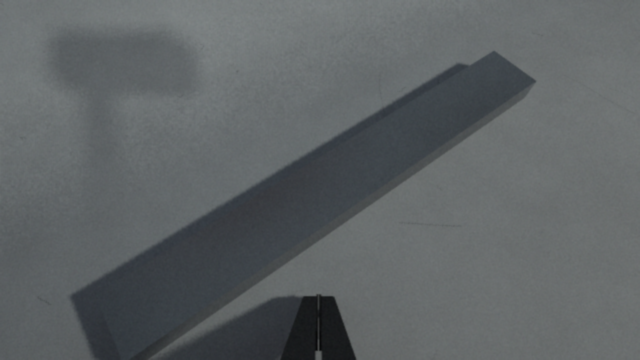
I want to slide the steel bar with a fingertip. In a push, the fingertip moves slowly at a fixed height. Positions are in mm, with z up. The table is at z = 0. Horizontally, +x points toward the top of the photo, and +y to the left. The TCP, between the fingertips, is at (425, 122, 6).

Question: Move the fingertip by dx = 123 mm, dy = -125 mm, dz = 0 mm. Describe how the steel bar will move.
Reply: It slides along with almost no turn.

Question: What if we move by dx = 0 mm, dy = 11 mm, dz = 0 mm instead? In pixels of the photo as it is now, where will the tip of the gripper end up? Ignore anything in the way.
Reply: (290, 303)

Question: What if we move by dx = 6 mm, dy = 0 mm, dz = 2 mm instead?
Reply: (318, 285)
